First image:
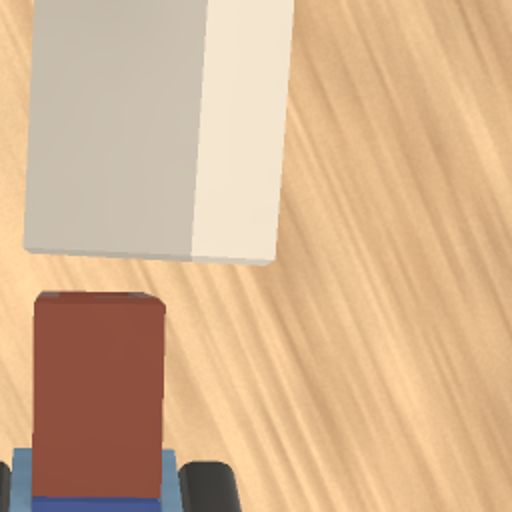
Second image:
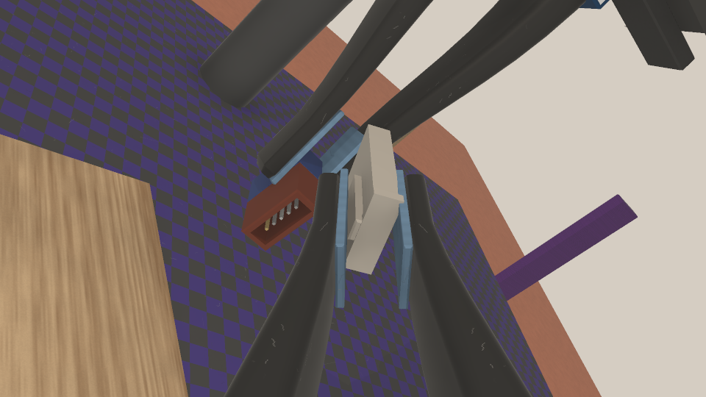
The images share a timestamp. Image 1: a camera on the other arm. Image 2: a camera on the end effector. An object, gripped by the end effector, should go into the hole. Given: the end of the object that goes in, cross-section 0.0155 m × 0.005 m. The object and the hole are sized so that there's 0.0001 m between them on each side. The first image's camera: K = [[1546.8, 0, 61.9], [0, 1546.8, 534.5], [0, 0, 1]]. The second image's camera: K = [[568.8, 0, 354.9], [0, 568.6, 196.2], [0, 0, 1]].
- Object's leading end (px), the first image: (140, 259)
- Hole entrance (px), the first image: (96, 294)
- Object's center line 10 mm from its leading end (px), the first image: (152, 57)
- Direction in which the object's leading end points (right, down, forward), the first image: [-0.05, 0.98, 0.18]
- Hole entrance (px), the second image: (280, 222)
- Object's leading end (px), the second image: (367, 157)
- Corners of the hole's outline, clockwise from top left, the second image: (250, 232), (297, 197), (311, 211), (265, 245)
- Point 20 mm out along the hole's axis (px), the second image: (274, 277)
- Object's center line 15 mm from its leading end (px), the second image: (369, 192)
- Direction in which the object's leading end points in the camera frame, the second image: [-0.01, -0.53, 0.85]
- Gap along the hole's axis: 2.4 mm
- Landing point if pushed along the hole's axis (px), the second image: (366, 151)
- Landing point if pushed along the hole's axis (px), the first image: (139, 307)

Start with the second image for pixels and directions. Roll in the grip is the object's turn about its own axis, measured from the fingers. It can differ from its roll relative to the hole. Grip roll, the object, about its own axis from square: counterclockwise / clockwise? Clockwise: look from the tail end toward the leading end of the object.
Clockwise

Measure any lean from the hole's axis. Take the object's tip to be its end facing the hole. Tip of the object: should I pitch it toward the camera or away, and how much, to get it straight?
Toward, 2°

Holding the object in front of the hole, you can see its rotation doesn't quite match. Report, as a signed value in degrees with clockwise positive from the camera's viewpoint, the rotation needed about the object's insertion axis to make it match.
+31 degrees

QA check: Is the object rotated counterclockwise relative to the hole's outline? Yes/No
Yes

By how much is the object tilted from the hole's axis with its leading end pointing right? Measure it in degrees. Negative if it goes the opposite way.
1

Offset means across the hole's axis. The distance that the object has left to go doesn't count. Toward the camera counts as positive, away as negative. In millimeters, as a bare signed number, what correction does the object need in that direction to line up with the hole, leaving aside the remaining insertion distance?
-20.3

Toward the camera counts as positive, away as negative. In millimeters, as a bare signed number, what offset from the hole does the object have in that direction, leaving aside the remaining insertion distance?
20.3

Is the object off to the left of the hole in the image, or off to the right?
It's off to the right.

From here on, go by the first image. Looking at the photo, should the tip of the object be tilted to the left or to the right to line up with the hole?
To the right.

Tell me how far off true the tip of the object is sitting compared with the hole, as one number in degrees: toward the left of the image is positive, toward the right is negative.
2°

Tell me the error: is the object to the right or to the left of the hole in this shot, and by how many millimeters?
To the right, 2.6 millimeters

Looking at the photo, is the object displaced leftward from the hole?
No
